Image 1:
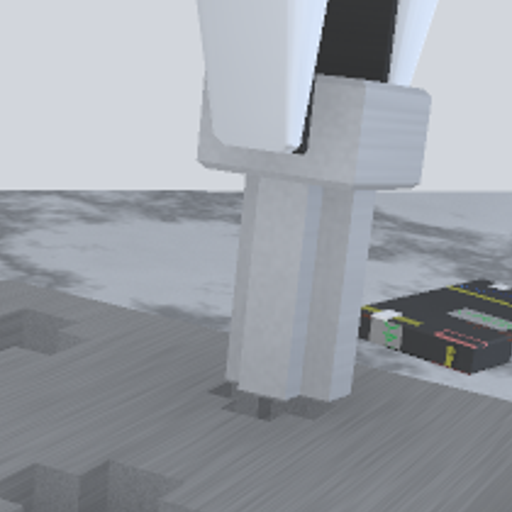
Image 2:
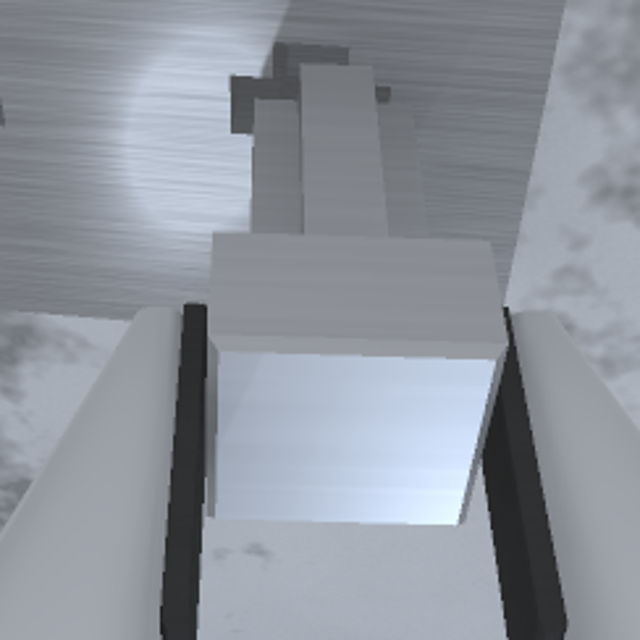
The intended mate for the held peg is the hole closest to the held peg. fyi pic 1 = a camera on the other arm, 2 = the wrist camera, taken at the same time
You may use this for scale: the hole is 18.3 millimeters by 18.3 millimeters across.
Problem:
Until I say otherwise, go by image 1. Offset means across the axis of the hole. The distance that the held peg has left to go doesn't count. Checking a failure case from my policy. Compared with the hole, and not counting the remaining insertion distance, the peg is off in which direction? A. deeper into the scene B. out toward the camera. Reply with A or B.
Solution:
A
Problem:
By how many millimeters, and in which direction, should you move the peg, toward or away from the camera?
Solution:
2 mm toward the camera
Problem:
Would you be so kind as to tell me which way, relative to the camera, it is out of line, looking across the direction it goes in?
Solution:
Away from the camera
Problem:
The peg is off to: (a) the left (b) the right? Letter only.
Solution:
b
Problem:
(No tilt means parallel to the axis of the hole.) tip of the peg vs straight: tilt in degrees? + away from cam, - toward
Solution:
-6°
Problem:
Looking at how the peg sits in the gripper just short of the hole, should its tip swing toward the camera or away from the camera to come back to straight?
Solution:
Its tip should swing 6° away from the camera.
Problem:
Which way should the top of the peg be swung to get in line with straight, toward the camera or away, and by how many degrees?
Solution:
Toward the camera, 6°
